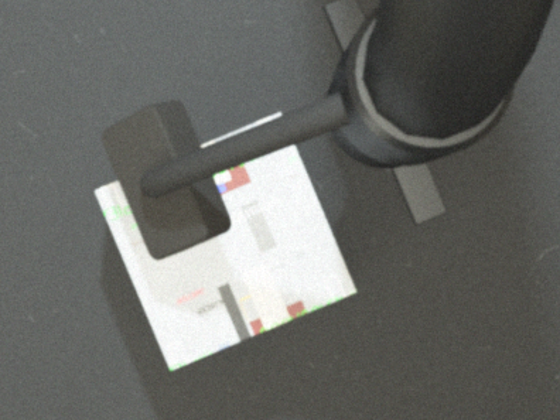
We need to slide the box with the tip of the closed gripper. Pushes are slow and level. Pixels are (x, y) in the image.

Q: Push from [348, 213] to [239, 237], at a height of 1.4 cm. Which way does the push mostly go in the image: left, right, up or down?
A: left

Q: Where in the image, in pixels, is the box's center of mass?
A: [225, 241]

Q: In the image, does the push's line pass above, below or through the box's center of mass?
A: Through it

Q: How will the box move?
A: It slides along with almost no turn.
